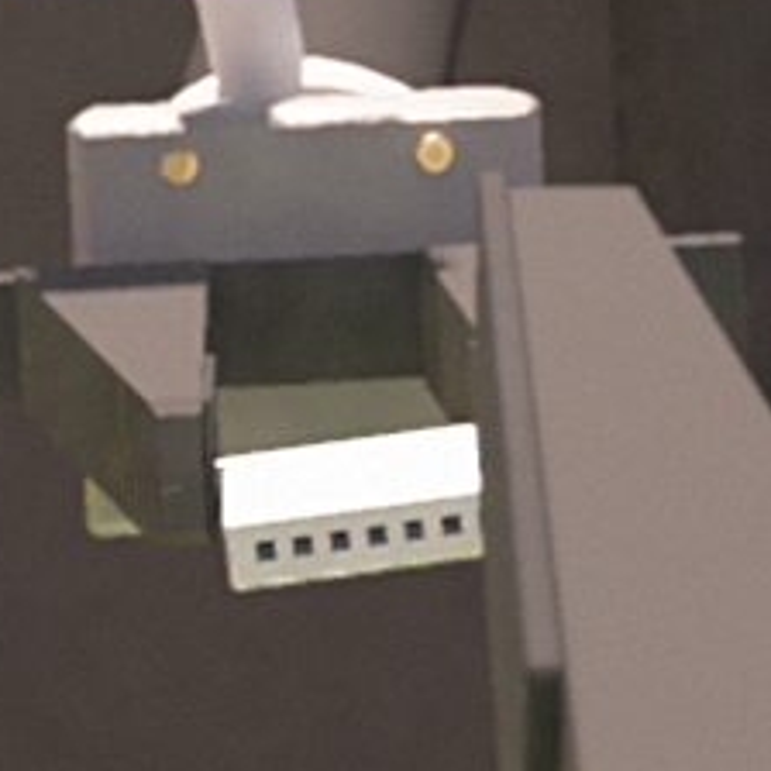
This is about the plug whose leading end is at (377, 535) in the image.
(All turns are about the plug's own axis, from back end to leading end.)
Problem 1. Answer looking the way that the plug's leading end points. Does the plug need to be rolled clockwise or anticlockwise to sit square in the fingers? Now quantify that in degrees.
Anticlockwise, 5 degrees
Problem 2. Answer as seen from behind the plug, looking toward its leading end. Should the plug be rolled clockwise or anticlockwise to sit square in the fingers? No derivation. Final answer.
Anticlockwise
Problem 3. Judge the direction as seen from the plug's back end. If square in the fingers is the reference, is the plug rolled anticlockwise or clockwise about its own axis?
Clockwise
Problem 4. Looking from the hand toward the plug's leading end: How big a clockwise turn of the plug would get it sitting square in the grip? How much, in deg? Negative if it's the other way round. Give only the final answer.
-5
